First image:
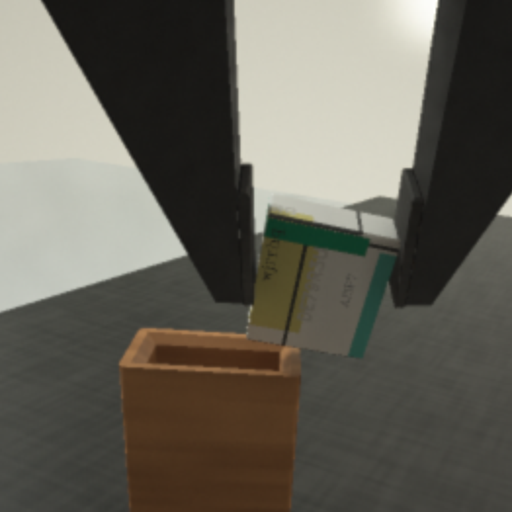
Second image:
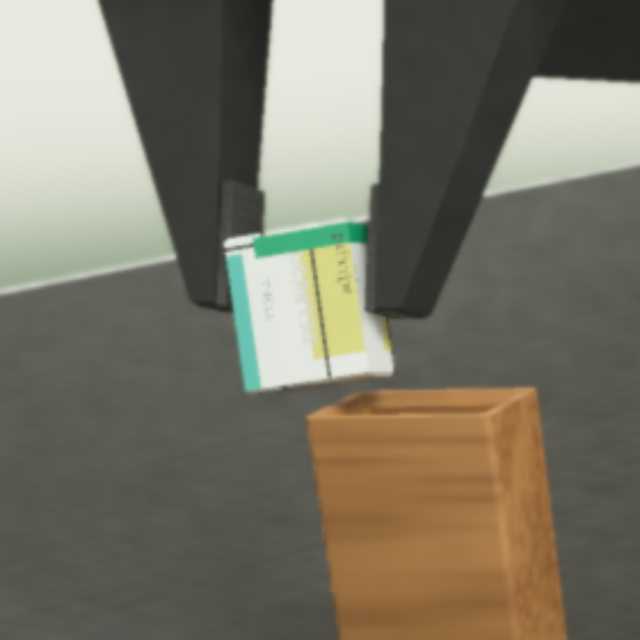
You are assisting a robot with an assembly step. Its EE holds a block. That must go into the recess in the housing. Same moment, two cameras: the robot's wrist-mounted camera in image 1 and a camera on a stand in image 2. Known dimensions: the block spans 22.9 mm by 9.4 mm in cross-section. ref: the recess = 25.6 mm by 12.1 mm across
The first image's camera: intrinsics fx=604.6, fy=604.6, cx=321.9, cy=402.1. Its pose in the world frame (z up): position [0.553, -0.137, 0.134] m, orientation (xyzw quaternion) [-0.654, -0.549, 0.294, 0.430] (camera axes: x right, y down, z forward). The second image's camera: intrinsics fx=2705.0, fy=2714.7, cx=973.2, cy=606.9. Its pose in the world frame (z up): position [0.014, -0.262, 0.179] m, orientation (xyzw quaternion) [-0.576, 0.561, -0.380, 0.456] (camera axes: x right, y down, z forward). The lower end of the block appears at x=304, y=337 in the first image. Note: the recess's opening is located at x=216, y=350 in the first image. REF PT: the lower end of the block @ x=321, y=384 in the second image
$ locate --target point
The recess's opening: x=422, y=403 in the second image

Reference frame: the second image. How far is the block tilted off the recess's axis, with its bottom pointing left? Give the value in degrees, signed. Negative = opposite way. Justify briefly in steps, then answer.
Bottom at x=321, y=384
20 mm back along its center line: x=304, y=264
If it were straight, that would be at x=303, y=265
The difference has a component of 0.0 px left
At about 6.22 px/mm, that's 0.0 / 6.22 = 0.0 mm
Its top leans asin(0.0 / 20) = 0° that way
So: 0

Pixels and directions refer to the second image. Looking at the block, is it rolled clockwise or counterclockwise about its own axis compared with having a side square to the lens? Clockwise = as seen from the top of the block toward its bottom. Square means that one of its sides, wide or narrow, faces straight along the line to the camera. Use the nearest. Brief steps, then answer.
Across its bottom, its midline runs from x=263, y=393 to x=379, y=375
Square to the camera, that would run from x=254, y=392 to x=387, y=377
So it's rolled about 29° clockwise
So: clockwise

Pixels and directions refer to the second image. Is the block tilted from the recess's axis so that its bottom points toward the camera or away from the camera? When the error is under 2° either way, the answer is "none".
toward

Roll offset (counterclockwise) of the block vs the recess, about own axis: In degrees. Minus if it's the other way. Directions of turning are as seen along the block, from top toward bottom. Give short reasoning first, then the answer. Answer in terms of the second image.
Across its bottom, its midline runs from x=263, y=393 to x=379, y=375
Matched to the recess, that would run from x=263, y=393 to x=379, y=375
So it's rolled about 0°
So: 0

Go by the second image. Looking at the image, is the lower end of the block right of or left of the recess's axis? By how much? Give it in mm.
15.8 mm left

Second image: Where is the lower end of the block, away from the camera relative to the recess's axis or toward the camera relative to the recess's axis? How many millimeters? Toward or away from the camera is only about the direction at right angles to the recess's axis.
7.3 mm away

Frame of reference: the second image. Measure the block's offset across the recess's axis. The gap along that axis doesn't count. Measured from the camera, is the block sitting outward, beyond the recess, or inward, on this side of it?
Outward
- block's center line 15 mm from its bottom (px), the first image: x=321, y=271
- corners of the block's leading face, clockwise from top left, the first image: x=251, y=316, x=356, y=335, x=359, y=358, x=248, y=339
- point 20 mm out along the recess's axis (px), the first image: x=216, y=249
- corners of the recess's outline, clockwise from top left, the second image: x=335, y=412, x=368, y=395, x=508, y=393, x=478, y=410
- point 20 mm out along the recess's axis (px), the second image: x=405, y=283
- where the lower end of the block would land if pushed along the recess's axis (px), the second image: x=324, y=405
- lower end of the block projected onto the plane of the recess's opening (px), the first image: x=303, y=353

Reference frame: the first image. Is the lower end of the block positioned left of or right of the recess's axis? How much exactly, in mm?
17.4 mm right
